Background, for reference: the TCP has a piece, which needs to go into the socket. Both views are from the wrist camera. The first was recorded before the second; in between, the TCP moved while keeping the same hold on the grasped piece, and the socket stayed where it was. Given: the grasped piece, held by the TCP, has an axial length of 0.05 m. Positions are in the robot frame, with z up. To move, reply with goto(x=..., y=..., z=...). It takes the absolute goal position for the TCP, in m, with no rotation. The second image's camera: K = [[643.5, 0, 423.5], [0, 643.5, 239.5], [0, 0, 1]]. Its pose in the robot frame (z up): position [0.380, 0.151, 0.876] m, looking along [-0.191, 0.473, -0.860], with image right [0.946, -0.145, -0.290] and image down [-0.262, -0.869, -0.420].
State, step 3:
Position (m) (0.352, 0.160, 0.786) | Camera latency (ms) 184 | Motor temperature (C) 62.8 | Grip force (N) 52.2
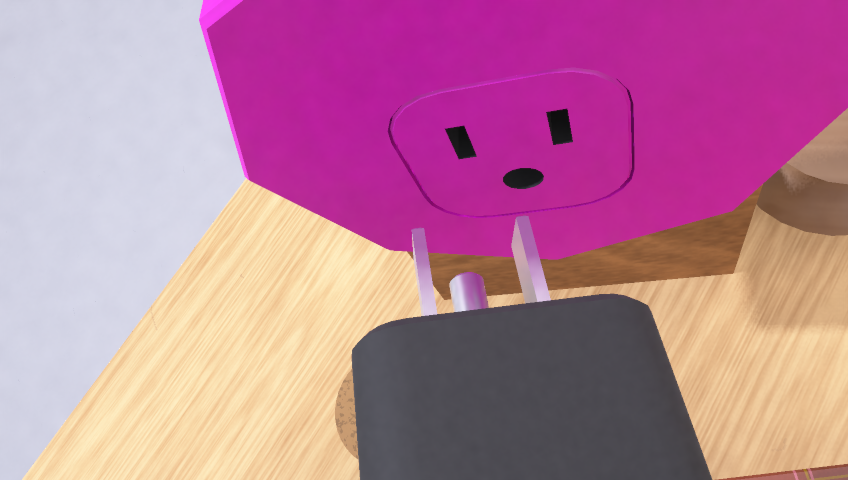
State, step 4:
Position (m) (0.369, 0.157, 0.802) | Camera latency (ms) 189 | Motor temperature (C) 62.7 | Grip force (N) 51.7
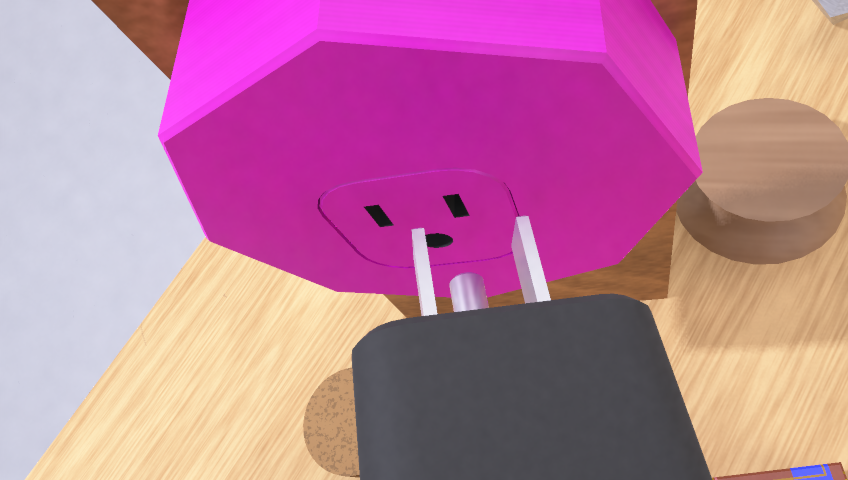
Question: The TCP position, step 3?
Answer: (0.352, 0.160, 0.786)
